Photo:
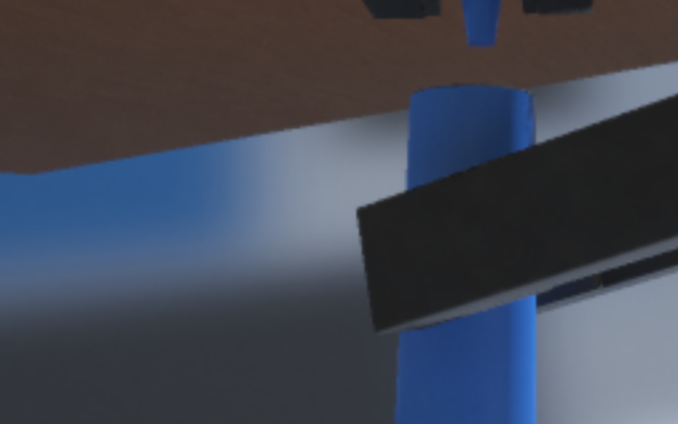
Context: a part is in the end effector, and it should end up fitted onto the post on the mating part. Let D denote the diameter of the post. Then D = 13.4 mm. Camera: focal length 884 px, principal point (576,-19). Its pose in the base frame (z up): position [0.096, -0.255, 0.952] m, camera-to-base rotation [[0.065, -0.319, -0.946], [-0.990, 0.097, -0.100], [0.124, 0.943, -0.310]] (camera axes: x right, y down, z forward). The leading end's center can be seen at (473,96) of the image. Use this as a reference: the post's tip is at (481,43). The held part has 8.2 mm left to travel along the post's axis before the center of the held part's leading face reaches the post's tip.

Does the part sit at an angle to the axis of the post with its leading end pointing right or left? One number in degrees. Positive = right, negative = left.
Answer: 2
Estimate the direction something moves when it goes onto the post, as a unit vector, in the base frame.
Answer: [-0.01, -0.08, -1.00]
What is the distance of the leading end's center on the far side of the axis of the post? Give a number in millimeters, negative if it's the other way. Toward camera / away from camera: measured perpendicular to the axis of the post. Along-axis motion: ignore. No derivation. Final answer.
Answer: -1.6
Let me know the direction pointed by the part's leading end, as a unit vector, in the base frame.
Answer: [0.00, -0.11, -0.99]
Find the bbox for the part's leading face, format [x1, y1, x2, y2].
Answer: [410, 84, 535, 108]
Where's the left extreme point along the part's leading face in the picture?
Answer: (410,96)
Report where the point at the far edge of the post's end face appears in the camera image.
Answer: (481,47)
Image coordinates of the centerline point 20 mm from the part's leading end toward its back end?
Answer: (470,243)
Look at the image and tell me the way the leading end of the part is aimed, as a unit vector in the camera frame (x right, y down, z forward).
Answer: [-0.01, -0.95, 0.32]
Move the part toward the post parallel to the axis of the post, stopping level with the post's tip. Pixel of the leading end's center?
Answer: (472,41)
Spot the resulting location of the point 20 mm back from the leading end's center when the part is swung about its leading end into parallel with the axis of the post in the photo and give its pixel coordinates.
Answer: (474,242)
